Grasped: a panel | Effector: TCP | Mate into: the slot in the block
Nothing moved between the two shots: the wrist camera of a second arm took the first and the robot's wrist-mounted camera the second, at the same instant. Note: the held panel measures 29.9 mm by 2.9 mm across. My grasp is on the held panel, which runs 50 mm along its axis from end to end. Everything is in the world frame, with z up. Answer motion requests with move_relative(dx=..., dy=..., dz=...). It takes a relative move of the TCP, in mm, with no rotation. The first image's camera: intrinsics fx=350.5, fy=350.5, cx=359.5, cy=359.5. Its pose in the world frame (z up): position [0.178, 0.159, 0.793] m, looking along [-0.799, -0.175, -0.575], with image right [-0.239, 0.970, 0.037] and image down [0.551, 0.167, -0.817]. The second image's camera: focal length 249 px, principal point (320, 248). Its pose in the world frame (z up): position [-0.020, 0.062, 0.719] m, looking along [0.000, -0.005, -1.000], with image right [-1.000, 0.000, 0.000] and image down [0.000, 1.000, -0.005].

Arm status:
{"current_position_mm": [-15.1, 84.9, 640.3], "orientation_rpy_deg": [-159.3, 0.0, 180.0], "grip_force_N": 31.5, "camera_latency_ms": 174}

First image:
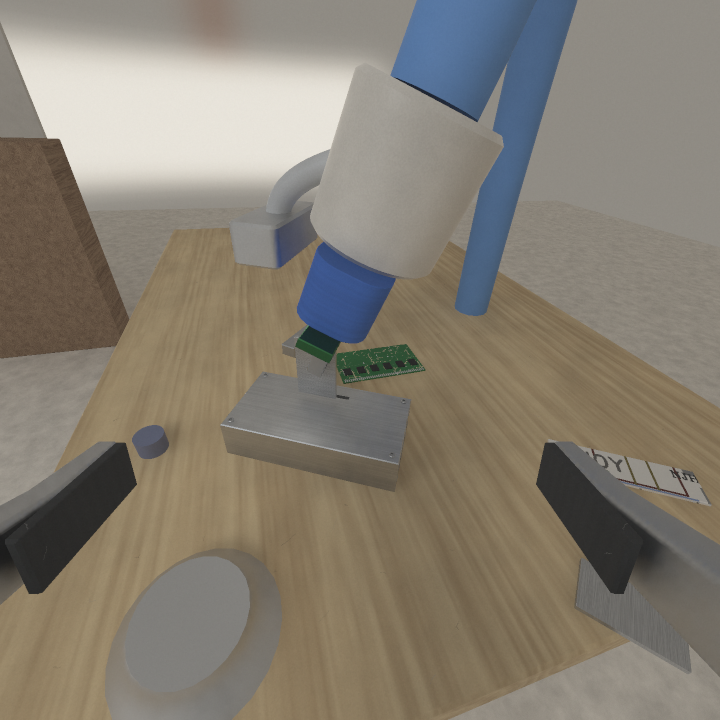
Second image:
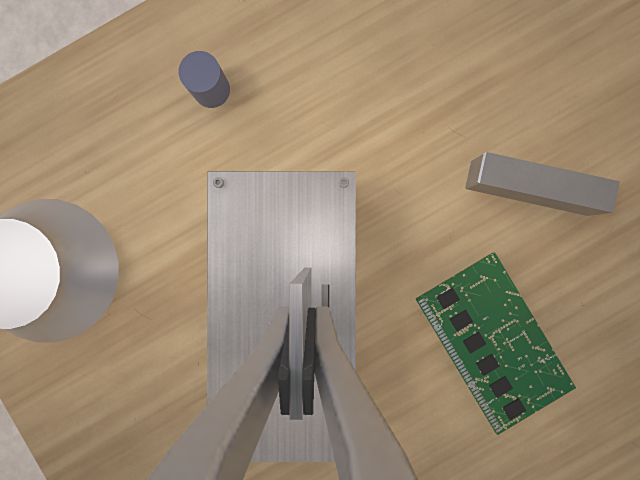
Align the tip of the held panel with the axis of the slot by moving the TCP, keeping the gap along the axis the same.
move_relative(dx=-7.4, dy=8.0, dz=0.0)
